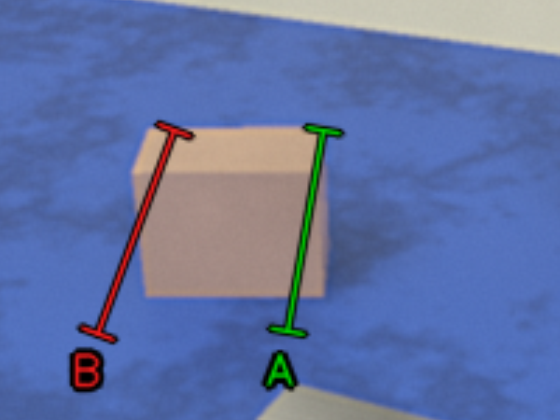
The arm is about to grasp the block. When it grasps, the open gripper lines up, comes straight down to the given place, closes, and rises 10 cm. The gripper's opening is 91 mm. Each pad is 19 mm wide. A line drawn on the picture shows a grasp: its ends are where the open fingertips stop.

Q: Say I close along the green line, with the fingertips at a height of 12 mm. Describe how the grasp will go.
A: It's held firmly, and lifts cleanly.
